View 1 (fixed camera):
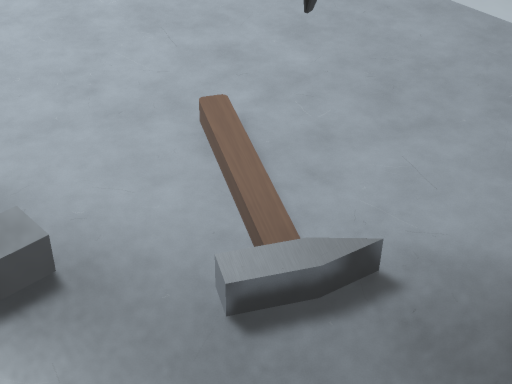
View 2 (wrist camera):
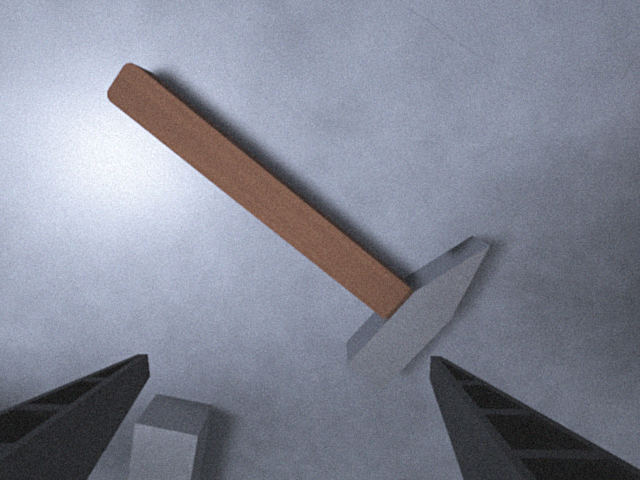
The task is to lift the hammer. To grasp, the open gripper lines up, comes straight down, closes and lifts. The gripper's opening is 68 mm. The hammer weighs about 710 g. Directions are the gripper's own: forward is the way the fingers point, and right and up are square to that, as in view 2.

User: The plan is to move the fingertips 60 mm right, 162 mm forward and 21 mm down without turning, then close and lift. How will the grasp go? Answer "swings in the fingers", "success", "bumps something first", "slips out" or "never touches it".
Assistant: bumps something first
